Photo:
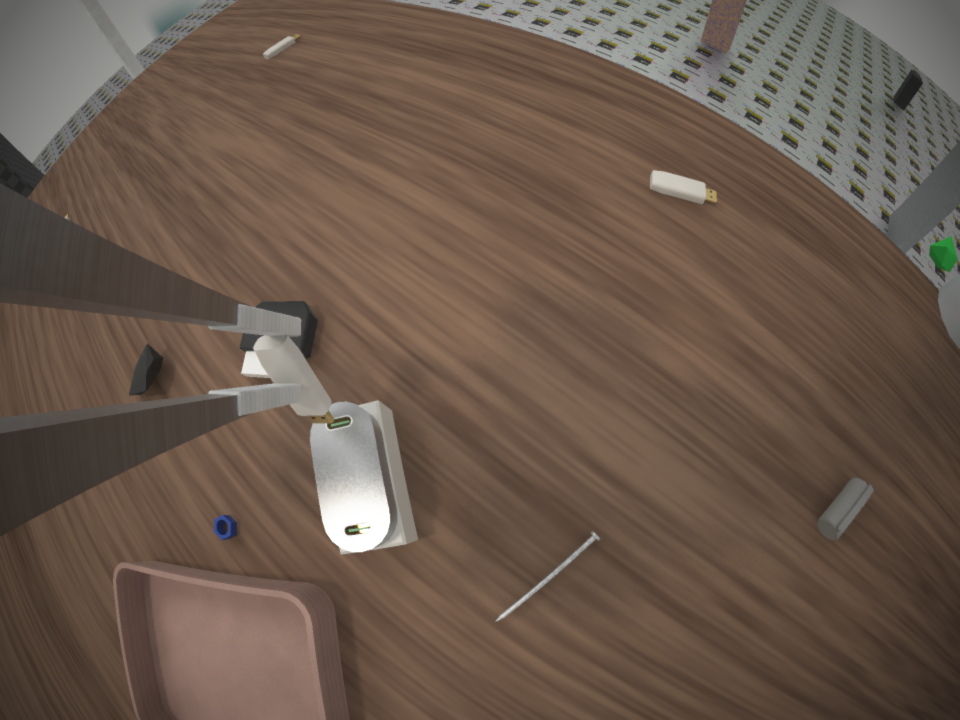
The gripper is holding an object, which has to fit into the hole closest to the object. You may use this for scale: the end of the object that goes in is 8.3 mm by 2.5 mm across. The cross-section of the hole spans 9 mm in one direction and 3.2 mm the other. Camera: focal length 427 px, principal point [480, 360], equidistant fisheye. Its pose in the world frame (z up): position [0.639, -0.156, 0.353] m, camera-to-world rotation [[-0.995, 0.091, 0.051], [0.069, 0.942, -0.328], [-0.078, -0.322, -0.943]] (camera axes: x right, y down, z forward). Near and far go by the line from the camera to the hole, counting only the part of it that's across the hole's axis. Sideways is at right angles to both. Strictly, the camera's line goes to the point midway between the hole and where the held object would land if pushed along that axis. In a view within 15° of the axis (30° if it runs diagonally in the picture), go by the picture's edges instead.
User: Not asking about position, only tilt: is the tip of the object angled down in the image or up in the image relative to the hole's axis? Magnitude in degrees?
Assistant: down, 21°
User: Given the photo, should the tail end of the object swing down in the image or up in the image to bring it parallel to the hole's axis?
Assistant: down
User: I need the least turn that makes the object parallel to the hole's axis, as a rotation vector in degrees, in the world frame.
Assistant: [-25, -4, 0]
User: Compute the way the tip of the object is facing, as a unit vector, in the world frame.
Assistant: [-0.07, 0.42, -0.90]
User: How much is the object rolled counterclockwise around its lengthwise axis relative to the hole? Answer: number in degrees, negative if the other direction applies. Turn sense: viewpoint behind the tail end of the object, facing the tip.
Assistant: -14
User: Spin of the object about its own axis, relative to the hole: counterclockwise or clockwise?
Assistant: clockwise
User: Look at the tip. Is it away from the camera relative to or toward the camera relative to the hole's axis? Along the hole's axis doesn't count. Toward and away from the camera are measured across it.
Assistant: away
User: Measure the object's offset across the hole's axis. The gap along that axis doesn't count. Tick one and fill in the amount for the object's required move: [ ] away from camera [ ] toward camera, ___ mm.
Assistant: Toward camera, 2.5 mm
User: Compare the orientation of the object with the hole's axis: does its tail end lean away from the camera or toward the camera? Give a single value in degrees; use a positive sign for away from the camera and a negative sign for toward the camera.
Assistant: 15
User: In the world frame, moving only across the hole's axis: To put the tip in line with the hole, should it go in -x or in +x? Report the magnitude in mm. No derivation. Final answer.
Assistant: -x, 3.0 mm
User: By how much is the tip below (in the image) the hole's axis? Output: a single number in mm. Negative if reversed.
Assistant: 1.6
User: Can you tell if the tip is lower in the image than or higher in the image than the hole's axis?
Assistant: lower
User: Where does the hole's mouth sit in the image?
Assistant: [338, 422]
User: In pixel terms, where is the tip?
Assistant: [323, 420]
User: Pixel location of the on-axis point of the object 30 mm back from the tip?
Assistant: [279, 356]
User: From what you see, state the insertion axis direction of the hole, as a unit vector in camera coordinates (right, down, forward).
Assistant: [0.08, 0.32, 0.94]
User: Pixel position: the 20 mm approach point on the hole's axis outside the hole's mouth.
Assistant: [312, 409]
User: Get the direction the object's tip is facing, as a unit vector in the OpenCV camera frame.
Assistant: [0.17, 0.68, 0.71]
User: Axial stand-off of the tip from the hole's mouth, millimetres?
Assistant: 5.7 mm
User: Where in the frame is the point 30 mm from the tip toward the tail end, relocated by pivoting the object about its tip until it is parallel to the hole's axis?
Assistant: [277, 398]
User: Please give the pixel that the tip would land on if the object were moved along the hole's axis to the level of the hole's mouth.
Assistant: [330, 424]
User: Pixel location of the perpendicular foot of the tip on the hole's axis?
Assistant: [332, 419]
